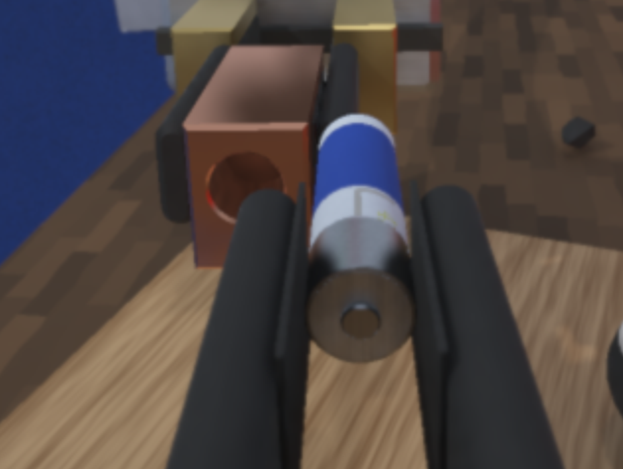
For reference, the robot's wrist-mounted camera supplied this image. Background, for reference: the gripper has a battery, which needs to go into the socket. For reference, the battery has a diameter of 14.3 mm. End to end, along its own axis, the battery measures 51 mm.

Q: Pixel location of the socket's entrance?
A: (245, 189)

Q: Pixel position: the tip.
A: (357, 148)

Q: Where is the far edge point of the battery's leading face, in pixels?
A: (349, 182)

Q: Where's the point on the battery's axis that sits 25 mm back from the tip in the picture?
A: (358, 215)

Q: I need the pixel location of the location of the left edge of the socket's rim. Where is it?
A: (208, 182)

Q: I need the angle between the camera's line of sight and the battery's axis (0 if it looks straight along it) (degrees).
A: 24.5°

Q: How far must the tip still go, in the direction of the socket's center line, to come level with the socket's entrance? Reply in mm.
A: 3.7 mm

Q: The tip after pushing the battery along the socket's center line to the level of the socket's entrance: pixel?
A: (357, 140)

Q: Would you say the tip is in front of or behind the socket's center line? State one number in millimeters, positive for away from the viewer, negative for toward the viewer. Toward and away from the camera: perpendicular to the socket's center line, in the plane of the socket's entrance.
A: -14.6

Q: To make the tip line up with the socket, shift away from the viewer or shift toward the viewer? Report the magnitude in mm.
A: Away, 14.6 mm

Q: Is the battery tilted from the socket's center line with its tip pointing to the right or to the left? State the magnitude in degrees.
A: Left, 1.3°
